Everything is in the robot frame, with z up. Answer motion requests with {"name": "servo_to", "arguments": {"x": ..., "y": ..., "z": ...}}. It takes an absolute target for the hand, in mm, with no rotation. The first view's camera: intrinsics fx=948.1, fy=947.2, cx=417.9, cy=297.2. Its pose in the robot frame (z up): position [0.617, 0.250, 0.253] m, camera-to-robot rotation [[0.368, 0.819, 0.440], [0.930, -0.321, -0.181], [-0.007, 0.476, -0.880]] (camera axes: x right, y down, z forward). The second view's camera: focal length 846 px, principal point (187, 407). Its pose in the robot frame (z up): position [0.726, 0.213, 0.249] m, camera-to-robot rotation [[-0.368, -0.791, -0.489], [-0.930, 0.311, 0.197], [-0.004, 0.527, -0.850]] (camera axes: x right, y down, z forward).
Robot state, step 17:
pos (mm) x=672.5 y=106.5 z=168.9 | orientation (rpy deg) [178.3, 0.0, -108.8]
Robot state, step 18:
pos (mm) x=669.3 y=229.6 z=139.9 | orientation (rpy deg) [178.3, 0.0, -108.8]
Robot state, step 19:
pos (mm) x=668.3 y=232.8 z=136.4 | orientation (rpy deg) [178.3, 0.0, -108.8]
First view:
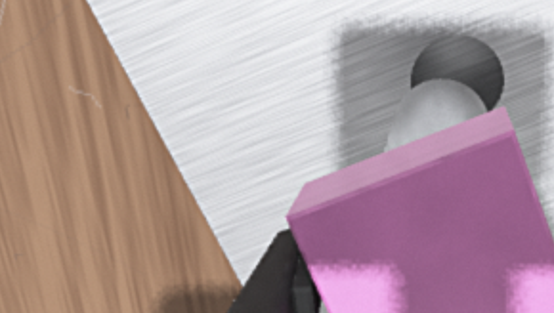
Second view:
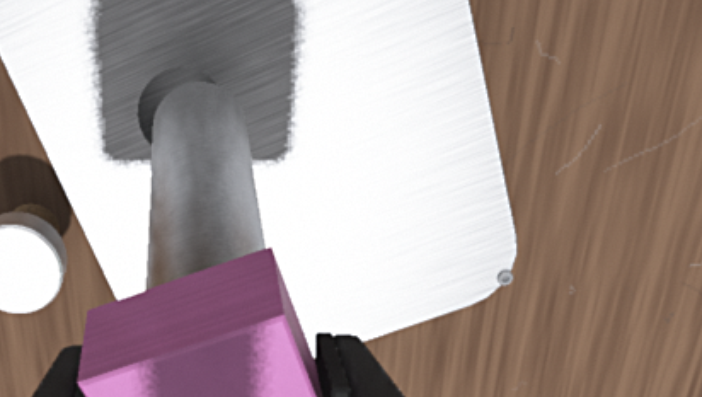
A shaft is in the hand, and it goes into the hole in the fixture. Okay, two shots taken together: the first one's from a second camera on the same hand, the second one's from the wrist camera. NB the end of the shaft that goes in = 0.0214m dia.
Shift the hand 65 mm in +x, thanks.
{"name": "servo_to", "arguments": {"x": 733.3, "y": 232.8, "z": 136.4}}

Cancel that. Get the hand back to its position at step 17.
{"name": "servo_to", "arguments": {"x": 672.5, "y": 106.5, "z": 168.9}}
